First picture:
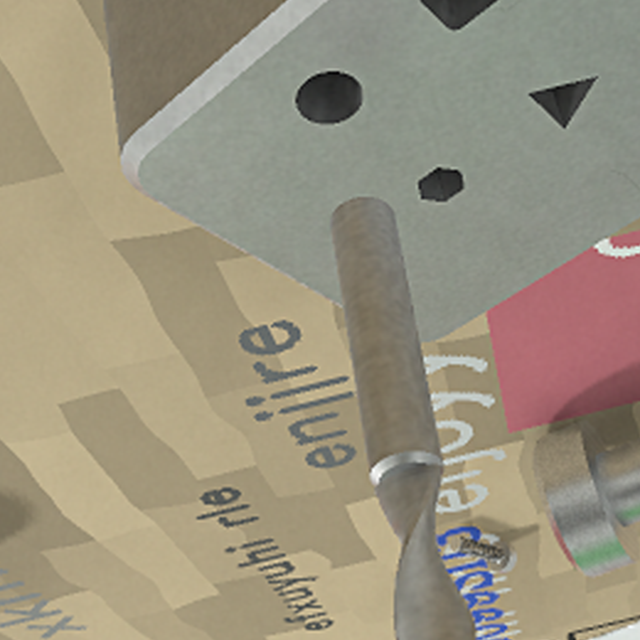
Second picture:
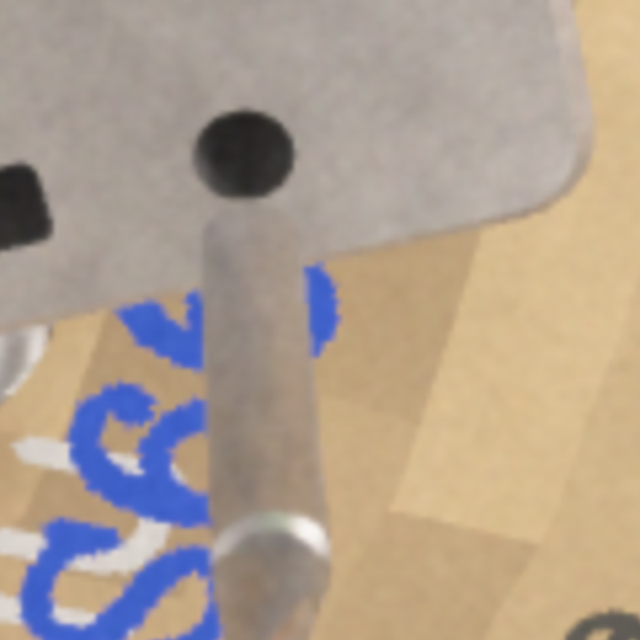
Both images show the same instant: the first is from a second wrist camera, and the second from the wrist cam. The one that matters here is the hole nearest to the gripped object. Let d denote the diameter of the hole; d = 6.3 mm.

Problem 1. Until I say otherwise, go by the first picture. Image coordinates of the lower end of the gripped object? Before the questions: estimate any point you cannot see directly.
(362, 216)
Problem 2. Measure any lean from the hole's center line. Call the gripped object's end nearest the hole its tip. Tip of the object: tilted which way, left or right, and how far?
2° to the right
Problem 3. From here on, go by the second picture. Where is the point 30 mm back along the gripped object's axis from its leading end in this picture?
(273, 594)
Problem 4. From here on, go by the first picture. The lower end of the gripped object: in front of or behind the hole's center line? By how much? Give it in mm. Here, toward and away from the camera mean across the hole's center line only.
Behind, 1.2 mm
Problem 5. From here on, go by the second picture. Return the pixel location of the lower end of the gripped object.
(250, 240)
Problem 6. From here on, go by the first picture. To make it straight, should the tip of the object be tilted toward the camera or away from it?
The tip should be tilted 5° toward the camera.
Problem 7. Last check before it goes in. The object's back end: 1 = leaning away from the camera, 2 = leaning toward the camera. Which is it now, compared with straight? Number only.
2
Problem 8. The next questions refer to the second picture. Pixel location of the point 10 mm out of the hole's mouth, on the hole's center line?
(250, 234)
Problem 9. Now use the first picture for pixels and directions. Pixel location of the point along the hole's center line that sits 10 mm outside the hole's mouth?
(347, 181)
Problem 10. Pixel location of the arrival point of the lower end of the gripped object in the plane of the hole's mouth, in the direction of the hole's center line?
(338, 107)
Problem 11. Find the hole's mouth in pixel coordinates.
(329, 98)
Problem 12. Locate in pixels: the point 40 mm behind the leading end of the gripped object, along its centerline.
(432, 617)
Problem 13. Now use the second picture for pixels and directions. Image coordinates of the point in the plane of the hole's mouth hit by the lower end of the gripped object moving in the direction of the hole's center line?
(241, 136)
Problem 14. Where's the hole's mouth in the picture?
(243, 155)
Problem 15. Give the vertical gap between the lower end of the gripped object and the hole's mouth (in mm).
13.2 mm
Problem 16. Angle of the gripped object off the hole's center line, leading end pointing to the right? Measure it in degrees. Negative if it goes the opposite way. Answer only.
1
